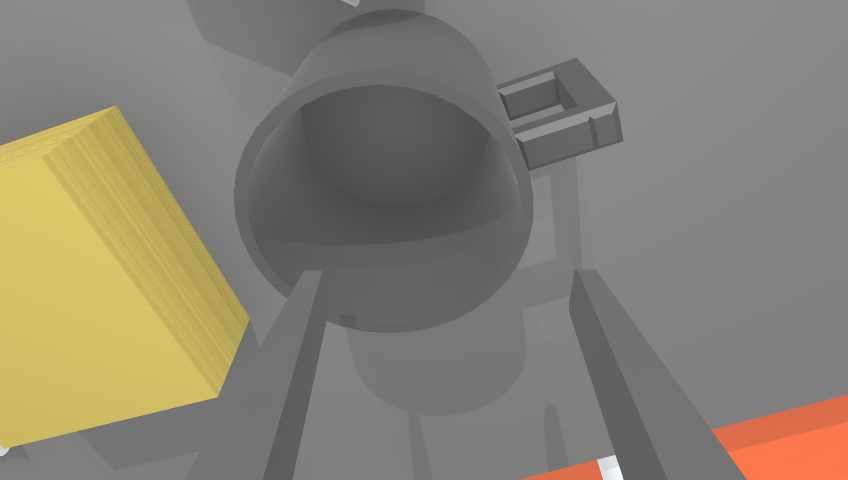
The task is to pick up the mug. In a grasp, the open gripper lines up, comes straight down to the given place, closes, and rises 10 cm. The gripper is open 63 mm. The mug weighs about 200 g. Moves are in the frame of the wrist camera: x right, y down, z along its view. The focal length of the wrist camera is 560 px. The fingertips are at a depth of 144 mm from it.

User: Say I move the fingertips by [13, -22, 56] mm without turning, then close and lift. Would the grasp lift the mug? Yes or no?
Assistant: Yes

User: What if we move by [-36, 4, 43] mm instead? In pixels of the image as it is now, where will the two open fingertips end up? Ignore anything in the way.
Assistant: [240, 288] and [429, 288]

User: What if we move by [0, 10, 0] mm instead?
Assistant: [327, 326] and [573, 325]
